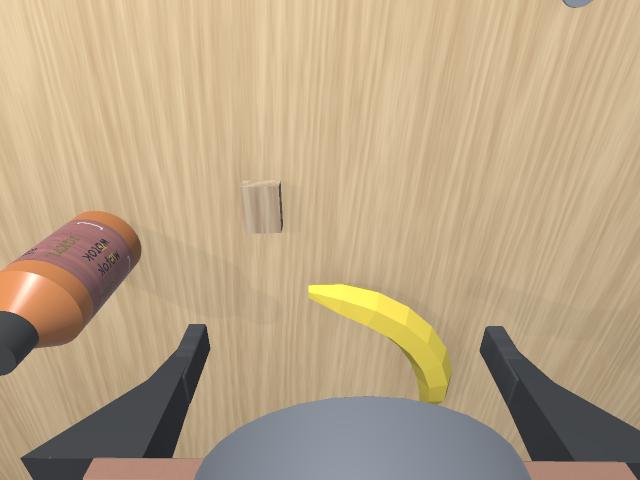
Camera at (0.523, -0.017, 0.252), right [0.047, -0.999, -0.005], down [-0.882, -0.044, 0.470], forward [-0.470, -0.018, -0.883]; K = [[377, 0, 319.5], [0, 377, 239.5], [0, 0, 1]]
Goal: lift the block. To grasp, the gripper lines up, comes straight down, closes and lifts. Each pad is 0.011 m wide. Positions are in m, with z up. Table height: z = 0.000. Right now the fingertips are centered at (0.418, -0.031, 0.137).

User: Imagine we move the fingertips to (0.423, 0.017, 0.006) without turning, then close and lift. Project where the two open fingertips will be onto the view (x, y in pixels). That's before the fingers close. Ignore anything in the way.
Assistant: (188, 198) and (344, 199)

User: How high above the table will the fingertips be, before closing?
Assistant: 0.006 m

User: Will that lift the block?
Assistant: Yes

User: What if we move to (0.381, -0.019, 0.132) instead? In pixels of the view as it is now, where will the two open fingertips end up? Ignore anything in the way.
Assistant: (191, 390) and (430, 392)

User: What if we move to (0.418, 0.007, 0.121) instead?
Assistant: (130, 306) and (380, 308)

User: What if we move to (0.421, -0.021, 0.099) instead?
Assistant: (207, 277) and (432, 278)

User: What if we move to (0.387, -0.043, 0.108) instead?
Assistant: (252, 345) and (467, 346)

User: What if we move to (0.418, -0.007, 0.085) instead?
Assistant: (188, 264) and (397, 265)

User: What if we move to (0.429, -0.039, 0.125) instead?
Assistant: (234, 297) and (497, 299)

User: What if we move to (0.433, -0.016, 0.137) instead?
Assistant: (165, 305) and (451, 307)

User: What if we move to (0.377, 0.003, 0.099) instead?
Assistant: (170, 342) and (372, 343)
